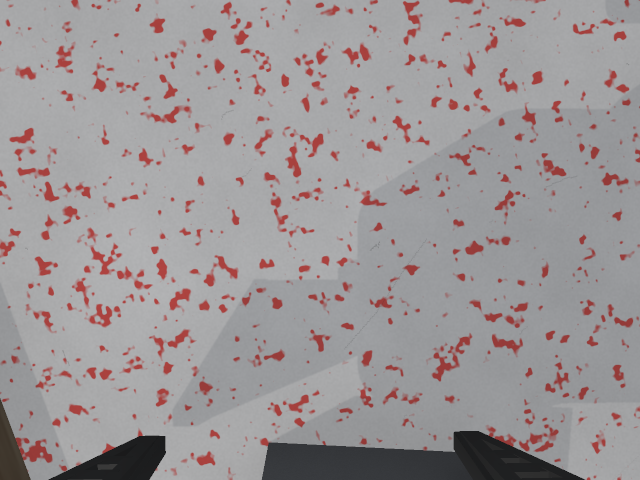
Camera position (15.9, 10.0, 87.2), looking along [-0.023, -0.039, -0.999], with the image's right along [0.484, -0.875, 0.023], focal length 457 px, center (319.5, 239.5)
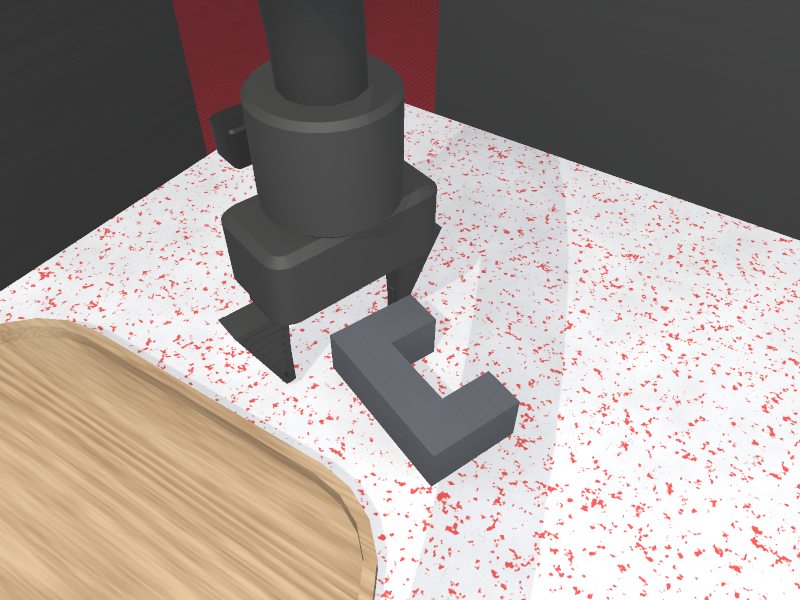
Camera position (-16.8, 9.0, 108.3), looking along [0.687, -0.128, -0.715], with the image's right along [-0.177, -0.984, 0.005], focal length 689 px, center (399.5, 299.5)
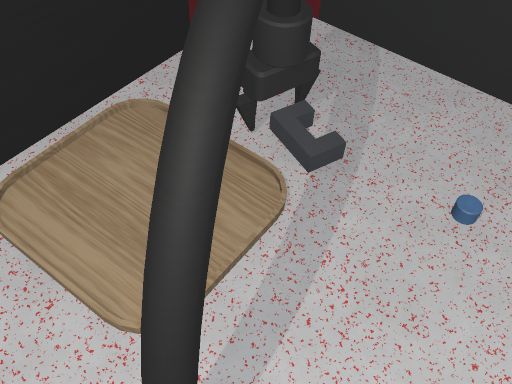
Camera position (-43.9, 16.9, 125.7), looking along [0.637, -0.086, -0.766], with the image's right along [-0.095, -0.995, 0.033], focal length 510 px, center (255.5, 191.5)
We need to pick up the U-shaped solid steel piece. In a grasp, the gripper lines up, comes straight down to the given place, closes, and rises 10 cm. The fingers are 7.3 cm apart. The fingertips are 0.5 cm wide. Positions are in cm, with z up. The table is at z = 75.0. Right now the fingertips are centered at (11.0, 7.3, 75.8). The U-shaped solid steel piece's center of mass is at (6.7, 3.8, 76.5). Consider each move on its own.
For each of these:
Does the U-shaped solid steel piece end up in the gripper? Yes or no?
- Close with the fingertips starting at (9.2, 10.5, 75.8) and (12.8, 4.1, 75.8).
No
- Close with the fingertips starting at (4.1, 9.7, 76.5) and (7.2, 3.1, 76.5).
Yes
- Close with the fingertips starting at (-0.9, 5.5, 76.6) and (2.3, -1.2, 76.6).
No
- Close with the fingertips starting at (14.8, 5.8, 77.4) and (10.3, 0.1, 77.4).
No
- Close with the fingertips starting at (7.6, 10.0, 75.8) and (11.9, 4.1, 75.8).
No
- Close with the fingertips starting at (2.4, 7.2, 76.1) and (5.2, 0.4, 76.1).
No
